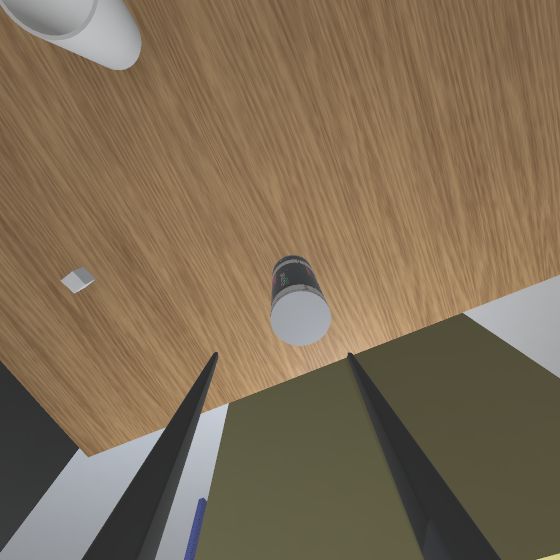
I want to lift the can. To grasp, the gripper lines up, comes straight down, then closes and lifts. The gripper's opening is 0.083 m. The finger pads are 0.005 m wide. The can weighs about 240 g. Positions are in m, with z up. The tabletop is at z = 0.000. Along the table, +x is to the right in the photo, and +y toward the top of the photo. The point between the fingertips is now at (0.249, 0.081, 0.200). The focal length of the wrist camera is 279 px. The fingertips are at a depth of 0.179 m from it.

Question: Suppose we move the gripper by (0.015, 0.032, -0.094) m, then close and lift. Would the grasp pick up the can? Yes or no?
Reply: No

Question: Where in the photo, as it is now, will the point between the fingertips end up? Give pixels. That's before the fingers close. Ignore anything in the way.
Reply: (297, 267)

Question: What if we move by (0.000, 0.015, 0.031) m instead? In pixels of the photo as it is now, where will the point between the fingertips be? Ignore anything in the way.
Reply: (284, 364)

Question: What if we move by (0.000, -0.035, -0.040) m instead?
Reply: (281, 364)
